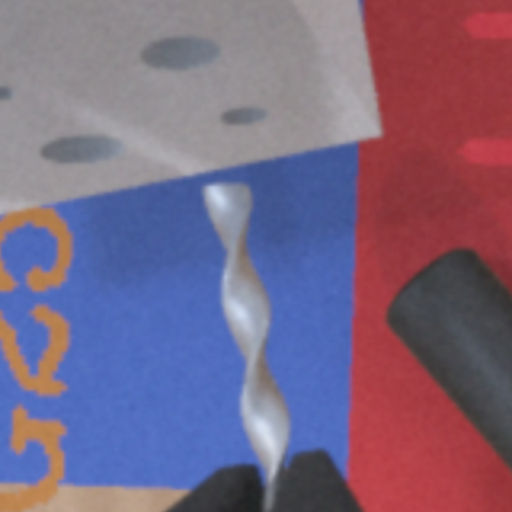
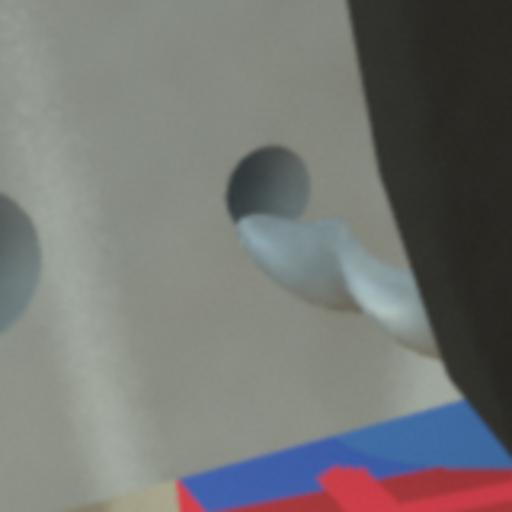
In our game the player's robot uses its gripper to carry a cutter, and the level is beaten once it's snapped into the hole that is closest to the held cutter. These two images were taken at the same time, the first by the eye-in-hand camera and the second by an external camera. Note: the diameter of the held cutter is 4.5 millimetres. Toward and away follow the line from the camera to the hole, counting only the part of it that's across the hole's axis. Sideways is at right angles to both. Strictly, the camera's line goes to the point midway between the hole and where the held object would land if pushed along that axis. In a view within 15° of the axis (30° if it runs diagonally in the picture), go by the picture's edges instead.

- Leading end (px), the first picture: [226, 187]
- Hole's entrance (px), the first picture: [244, 116]
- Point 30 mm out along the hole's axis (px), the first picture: [296, 413]
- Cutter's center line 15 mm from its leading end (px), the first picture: [251, 334]
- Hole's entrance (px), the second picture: [268, 191]
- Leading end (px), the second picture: [274, 237]
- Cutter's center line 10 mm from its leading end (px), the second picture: [370, 280]
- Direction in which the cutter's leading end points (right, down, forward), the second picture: [-0.56, -0.17, 0.81]
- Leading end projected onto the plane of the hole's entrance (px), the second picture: [214, 209]
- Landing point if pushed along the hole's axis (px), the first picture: [214, 123]
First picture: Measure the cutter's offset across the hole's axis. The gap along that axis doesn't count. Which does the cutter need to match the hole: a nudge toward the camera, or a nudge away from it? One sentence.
It needs a nudge toward the camera.
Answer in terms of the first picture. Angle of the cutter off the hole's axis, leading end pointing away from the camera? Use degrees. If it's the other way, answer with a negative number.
0
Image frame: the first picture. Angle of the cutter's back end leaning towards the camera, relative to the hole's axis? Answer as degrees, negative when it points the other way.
0
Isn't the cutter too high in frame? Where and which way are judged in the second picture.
No
